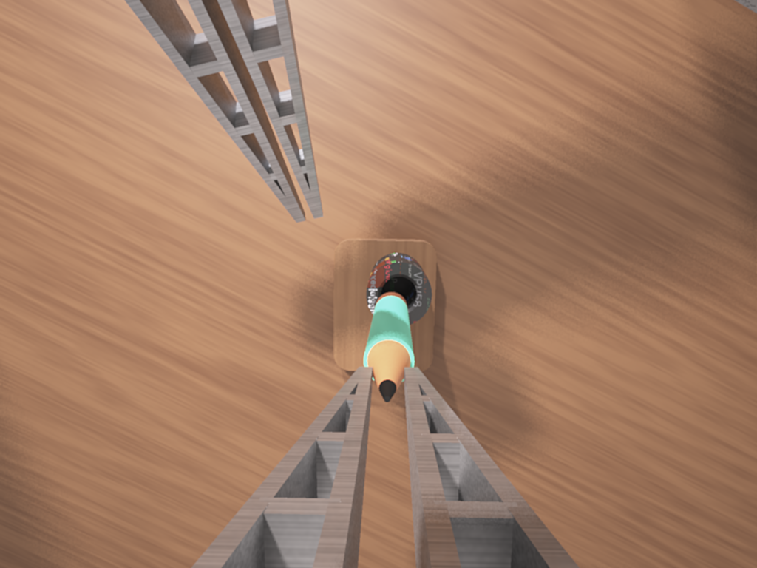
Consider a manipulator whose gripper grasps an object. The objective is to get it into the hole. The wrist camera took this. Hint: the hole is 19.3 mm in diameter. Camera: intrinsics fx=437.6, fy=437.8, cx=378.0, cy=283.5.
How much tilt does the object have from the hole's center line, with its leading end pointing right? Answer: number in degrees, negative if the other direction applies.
0.8
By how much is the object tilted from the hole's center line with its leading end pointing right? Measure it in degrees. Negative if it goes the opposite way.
0.8
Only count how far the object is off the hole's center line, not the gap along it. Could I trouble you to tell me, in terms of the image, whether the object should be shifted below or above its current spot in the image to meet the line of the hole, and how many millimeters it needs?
Above, 4.3 mm
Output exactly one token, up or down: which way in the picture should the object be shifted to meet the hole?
up
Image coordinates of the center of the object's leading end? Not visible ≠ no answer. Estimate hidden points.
(391, 307)
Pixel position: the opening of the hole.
(399, 294)
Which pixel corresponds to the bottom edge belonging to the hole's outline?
(398, 312)
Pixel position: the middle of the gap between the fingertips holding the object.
(388, 373)
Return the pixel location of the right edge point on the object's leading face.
(405, 307)
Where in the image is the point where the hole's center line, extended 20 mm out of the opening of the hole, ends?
(399, 302)
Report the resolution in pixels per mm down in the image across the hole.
1.9
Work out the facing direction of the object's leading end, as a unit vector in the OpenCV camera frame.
[0.04, -0.15, 0.99]
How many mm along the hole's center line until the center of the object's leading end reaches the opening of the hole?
Can't tell exactly from nearly end-on: roughly 0 to 19 mm. A look from the side would settle it.
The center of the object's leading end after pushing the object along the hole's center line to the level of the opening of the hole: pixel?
(391, 302)
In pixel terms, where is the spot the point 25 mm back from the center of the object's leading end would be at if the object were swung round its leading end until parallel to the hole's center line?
(391, 319)
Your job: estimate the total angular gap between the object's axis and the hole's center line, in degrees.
1.1 degrees
